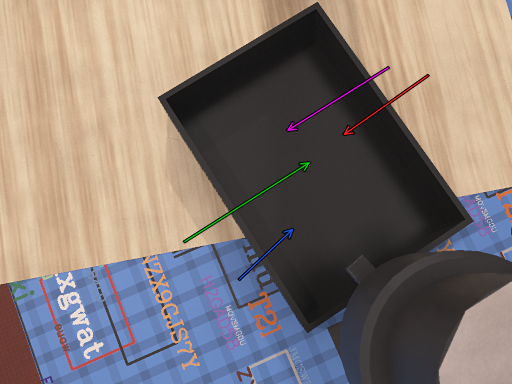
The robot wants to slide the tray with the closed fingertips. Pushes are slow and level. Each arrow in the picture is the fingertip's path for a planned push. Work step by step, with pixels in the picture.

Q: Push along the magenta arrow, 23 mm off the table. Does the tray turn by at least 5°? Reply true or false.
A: Center of mass: (308, 166)
Path: (388, 67) to (288, 130)
Looking along the push, its line passes 28 mm right of the center of mass.
Pushing on the right turns it counterclockwise.
Answer: true
